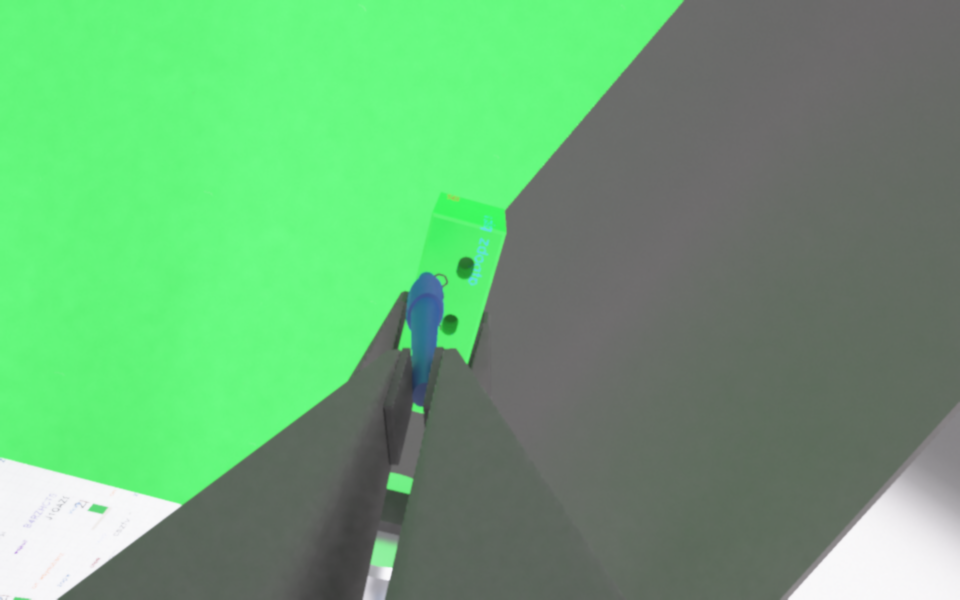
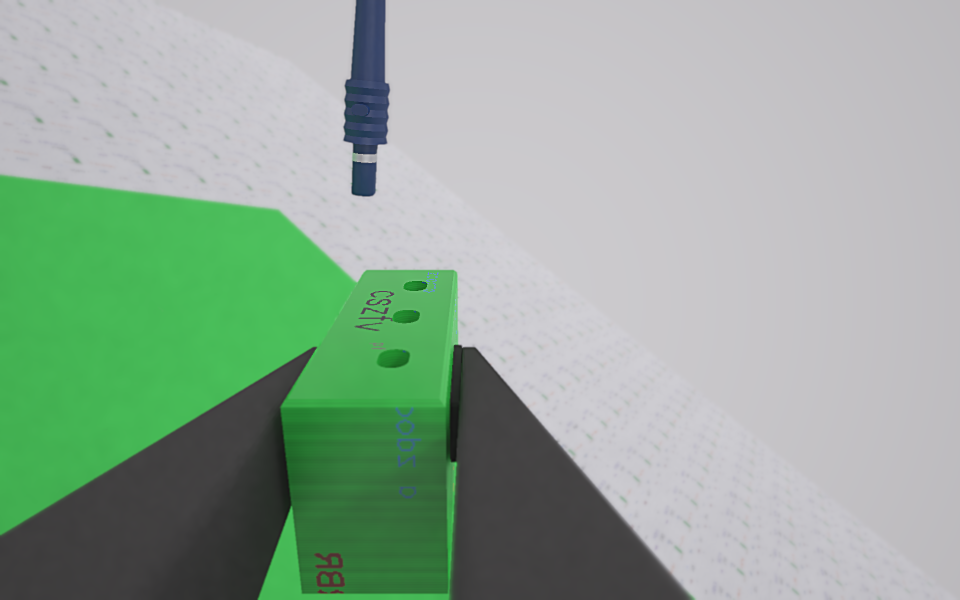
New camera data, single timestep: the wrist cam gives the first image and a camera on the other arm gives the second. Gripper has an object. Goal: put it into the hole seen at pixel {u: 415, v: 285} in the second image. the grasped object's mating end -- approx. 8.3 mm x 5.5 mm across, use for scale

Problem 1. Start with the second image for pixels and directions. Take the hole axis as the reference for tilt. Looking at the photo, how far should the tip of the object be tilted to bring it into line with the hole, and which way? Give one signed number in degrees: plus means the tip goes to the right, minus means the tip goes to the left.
5°
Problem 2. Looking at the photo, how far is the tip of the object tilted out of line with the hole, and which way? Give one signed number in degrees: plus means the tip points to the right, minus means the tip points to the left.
-5°
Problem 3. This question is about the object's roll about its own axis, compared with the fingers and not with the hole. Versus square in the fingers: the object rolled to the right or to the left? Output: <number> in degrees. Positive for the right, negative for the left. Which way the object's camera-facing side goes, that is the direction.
-18
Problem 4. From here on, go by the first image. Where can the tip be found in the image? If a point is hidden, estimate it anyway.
[425, 283]
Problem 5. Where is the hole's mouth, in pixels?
[465, 268]
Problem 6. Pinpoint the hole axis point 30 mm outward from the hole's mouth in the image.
[461, 297]
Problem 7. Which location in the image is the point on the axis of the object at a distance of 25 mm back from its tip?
[425, 313]
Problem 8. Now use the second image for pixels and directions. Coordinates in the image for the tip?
[363, 194]
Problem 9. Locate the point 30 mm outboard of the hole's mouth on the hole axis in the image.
[411, 168]
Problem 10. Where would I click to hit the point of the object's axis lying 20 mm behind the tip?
[366, 109]
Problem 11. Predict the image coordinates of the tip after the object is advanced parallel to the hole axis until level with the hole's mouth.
[368, 286]
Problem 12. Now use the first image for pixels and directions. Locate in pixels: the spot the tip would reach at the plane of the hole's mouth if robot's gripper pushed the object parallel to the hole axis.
[432, 261]
